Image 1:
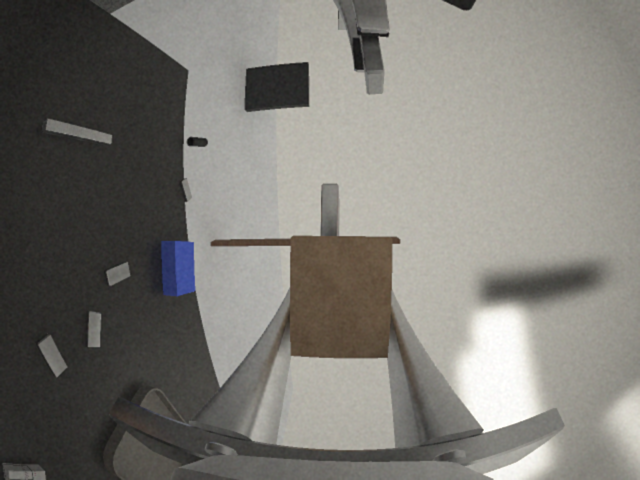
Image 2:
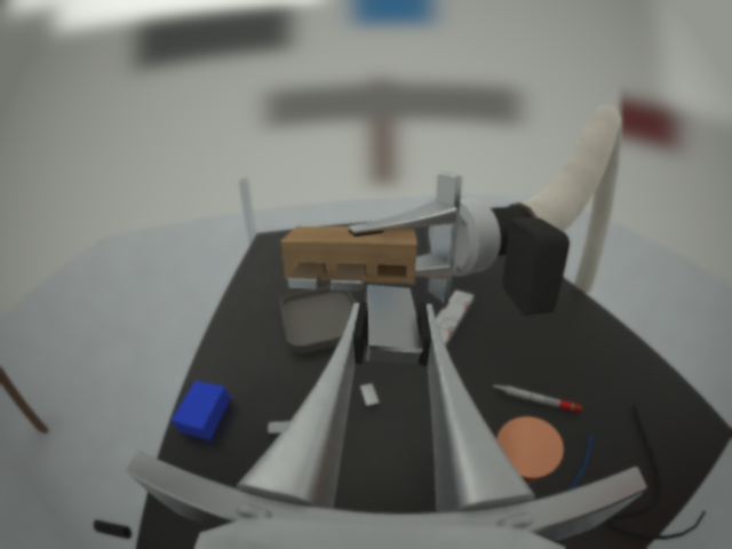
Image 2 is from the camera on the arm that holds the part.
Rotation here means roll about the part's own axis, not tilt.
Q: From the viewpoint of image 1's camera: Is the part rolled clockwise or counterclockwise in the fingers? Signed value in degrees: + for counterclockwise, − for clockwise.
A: 8

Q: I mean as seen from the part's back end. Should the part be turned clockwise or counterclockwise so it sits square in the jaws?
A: Counterclockwise

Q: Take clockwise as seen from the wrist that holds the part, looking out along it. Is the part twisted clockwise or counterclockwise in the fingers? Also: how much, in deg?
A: 8° clockwise

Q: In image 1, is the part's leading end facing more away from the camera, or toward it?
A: Toward

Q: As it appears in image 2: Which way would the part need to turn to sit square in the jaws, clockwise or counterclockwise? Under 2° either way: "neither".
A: Counterclockwise

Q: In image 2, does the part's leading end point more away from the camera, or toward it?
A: Away
